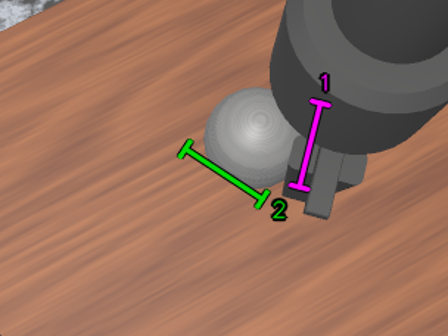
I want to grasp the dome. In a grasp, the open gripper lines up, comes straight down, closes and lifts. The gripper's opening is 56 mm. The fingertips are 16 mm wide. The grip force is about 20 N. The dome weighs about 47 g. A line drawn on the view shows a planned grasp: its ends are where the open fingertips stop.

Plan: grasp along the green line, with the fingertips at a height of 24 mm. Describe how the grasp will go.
The fingers miss it, and close on air.
